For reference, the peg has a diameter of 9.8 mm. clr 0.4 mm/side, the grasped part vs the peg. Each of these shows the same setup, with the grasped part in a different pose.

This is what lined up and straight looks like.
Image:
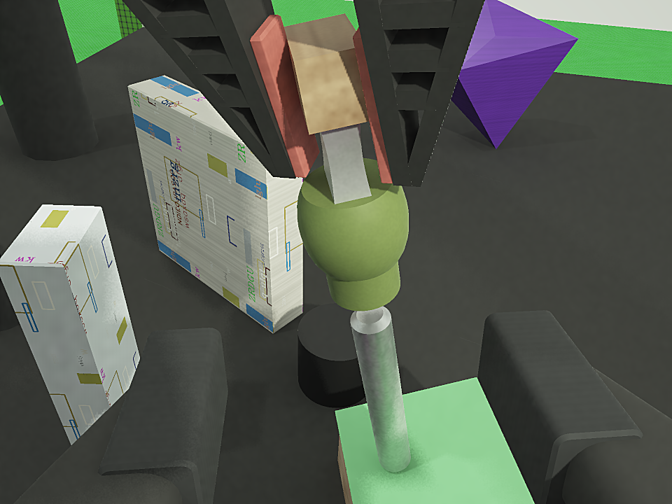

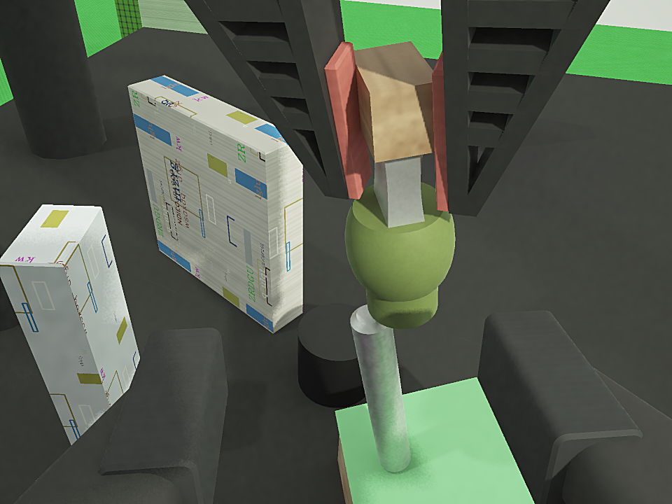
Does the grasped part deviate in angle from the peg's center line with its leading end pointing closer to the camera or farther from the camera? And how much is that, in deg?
1° farther
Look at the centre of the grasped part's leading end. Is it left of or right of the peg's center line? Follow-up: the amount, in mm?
8 mm right
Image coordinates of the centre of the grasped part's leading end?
(402, 303)
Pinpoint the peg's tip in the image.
(369, 313)
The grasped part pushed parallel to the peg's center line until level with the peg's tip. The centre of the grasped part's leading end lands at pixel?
(403, 313)

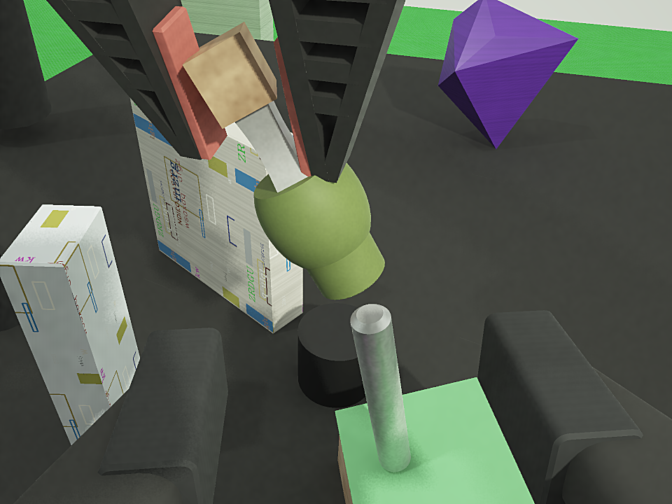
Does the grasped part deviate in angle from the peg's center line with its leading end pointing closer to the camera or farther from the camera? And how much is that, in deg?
10° closer
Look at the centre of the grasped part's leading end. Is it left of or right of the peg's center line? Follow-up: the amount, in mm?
2 mm left
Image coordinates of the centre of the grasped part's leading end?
(352, 276)
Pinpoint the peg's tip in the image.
(369, 313)
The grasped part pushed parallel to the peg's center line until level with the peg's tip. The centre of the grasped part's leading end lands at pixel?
(359, 311)

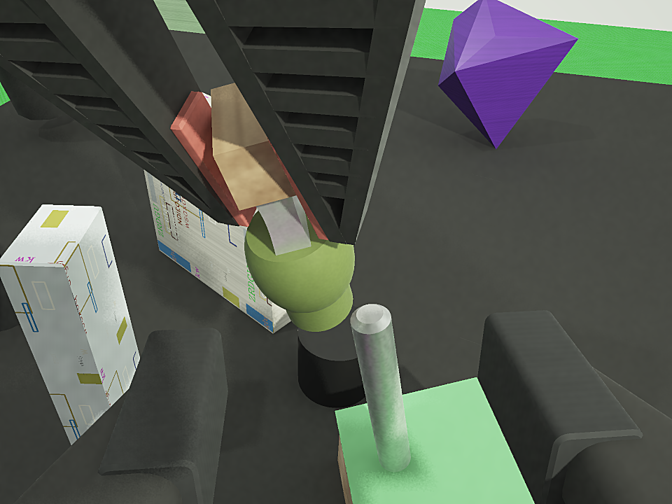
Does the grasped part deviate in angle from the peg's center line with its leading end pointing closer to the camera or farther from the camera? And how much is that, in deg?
11° farther
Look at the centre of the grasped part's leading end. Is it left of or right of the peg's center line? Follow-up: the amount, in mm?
11 mm left
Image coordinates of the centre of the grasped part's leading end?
(319, 303)
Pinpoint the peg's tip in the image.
(369, 313)
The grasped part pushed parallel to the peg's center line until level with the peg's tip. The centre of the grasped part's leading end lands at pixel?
(322, 311)

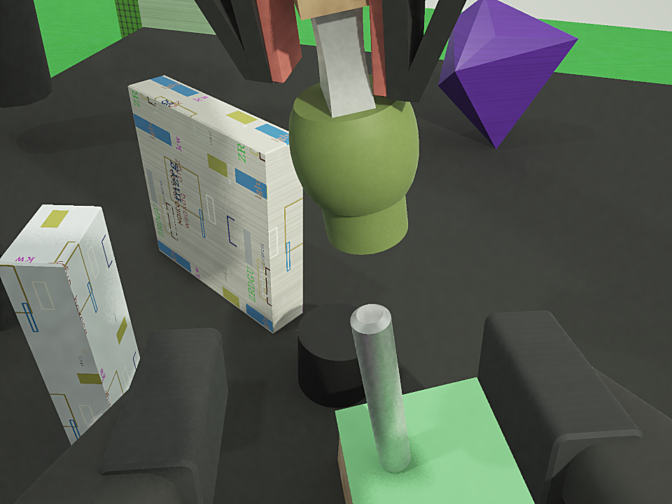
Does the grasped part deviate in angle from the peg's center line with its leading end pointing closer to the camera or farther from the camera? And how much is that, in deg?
0°
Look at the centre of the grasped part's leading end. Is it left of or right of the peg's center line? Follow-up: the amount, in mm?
2 mm right
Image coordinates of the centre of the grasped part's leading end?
(367, 229)
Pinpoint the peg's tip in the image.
(369, 313)
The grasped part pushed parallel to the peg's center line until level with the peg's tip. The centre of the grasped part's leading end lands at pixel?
(382, 327)

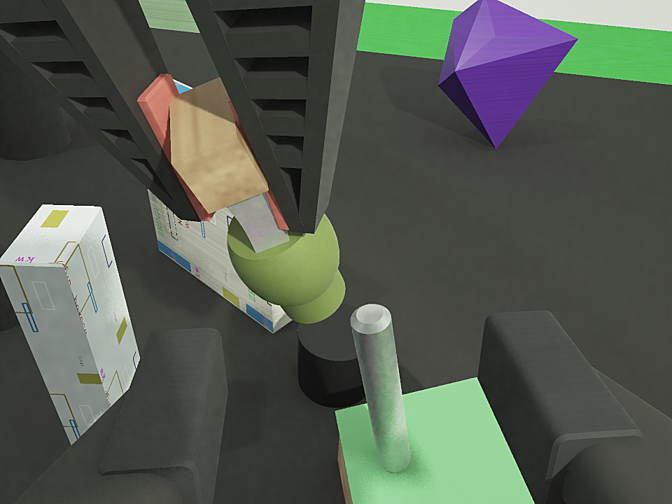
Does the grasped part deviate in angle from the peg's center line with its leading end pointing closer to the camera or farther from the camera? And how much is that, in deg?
12° farther
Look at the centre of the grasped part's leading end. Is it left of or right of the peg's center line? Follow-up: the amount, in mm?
12 mm left
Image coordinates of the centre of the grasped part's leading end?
(313, 294)
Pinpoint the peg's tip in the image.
(369, 313)
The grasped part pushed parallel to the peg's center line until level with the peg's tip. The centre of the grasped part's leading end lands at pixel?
(316, 305)

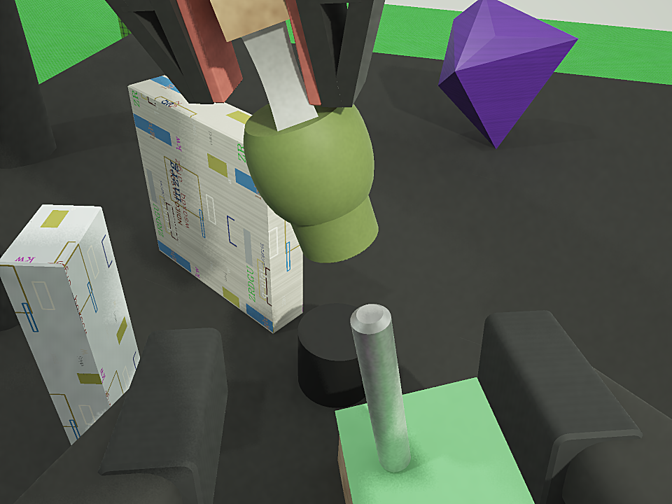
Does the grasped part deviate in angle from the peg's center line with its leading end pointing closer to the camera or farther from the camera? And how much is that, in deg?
4° closer
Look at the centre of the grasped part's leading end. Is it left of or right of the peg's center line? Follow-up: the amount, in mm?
3 mm left
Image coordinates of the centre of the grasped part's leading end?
(340, 238)
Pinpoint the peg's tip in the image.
(369, 313)
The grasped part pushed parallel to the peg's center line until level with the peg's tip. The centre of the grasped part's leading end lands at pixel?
(357, 328)

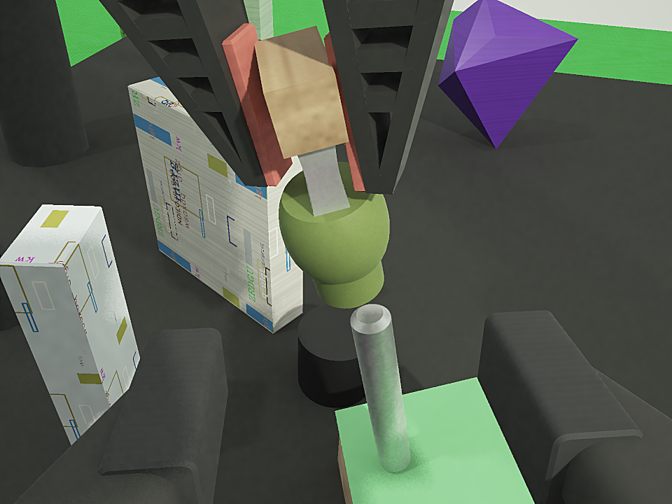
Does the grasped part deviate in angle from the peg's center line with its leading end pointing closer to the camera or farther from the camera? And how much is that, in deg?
7° farther
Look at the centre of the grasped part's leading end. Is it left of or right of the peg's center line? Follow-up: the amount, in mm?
3 mm left
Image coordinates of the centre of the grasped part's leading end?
(349, 281)
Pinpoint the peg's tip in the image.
(369, 313)
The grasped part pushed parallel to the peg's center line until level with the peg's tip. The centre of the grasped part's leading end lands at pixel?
(354, 305)
